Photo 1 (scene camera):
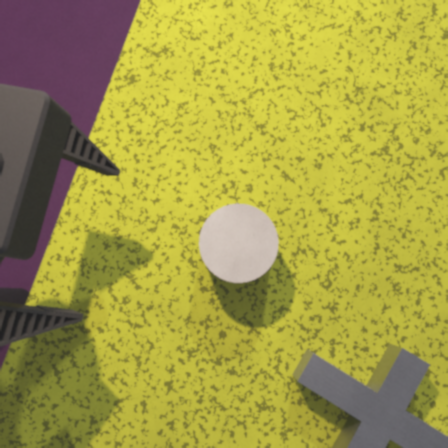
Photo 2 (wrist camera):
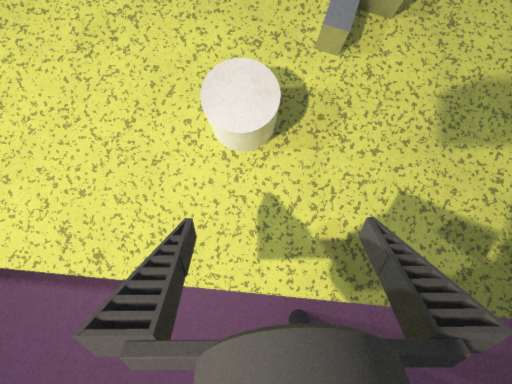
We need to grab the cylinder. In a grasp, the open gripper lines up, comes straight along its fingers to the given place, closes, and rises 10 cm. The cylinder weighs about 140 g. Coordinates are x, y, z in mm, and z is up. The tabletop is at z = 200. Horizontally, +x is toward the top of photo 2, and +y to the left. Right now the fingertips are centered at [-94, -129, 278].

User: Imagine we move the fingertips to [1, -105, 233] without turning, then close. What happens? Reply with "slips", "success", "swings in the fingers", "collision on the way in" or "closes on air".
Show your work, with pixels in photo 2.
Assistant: Open fingertips: [184, 113] and [304, 113]
Their height above the table: 33 mm
Way in: clear.
The fingers overlap it by 28 mm from their tips.
Width at the pads: 62 mm
Once gripped, the pads press on it head-on.
Weight: about 140 g
Center of mass: [242, 109]
The pads can hold that.
Answer: success
